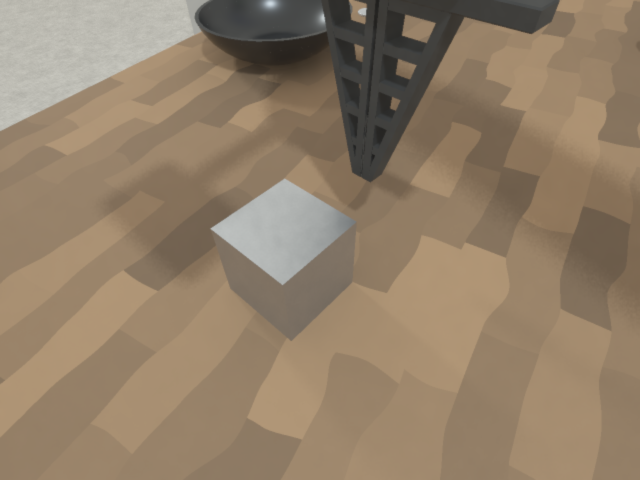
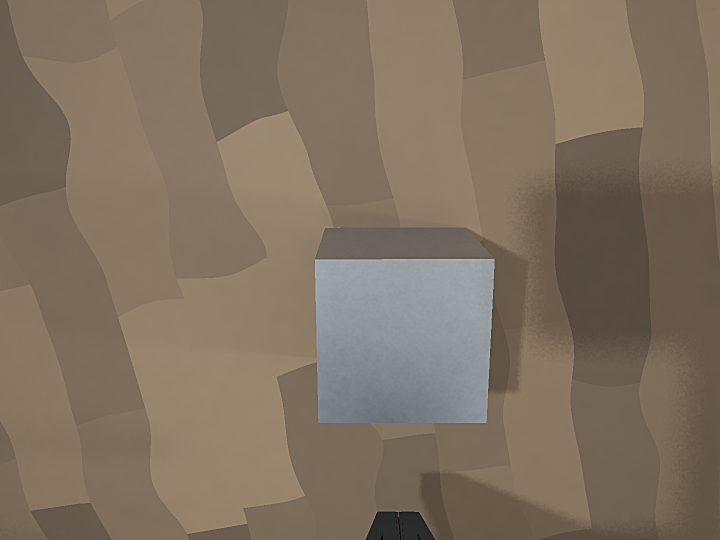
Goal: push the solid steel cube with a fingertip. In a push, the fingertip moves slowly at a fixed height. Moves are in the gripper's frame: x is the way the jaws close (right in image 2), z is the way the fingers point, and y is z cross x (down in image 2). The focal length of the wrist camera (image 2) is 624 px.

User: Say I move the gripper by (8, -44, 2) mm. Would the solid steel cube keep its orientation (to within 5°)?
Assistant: No
